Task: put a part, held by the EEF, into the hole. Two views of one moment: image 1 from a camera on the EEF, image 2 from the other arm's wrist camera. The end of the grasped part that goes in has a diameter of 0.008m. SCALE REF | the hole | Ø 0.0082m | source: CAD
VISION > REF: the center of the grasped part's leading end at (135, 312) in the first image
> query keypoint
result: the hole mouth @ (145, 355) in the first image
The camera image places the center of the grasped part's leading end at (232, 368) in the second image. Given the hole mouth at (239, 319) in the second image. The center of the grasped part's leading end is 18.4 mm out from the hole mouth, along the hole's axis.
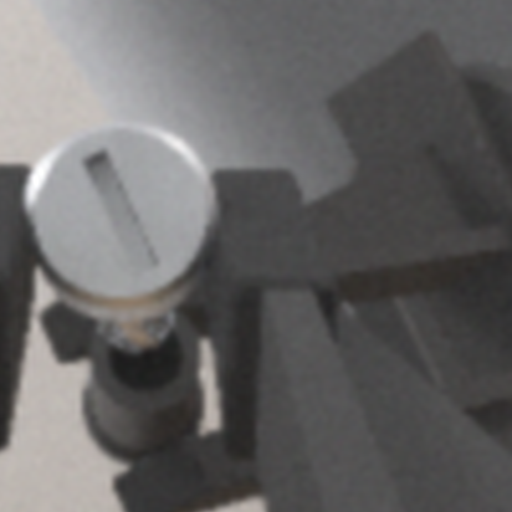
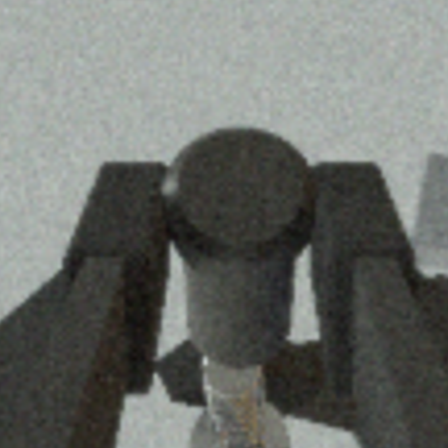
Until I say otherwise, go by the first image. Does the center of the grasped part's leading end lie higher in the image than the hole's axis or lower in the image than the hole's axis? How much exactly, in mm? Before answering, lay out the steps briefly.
Leading end at (135, 312), hole at (145, 355)
Gap along the axis ≈ 18.4 mm
Pushed straight in, it lands at (134, 351)
Its miss has a component of 4.7 px up in the image
Scale that way ≈ 8.92 px/mm
Offset = 4.7 / 8.92 = 0.5 mm
So: 0.5 mm higher
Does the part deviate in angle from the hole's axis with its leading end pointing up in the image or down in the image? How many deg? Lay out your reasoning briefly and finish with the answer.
Leading end at (135, 312)
30 mm back along its center line: (125, 245)
If it were straight, that would be at (136, 229)
The difference has a component of 15.3 px down in the image
At about 11.4 px/mm, that's 15.3 / 11.4 = 1.3 mm
Its rear end leans asin(1.3 / 30) = 2° that way, so its leading end points up in the image
So: 2° up
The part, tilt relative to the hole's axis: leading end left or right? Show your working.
Leading end at (135, 312)
30 mm back along its center line: (125, 245)
If it were straight, that would be at (136, 229)
The difference has a component of 11.8 px left
At about 11.86 px/mm, that's 11.8 / 11.86 = 1.0 mm
Its rear end leans asin(1.0 / 30) = 2° that way, so its leading end points right
So: right
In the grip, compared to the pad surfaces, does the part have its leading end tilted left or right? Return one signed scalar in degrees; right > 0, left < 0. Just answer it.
+2
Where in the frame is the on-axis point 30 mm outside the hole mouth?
(149, 288)
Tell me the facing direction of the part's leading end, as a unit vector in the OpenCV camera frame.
[0.07, 0.22, 0.97]
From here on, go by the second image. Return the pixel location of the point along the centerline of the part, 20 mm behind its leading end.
(236, 413)
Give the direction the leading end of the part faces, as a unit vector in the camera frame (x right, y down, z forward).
[-0.04, -0.41, -0.91]
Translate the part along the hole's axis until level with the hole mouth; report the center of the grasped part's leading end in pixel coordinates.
(231, 312)
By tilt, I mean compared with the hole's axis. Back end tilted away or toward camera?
away
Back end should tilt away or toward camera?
toward
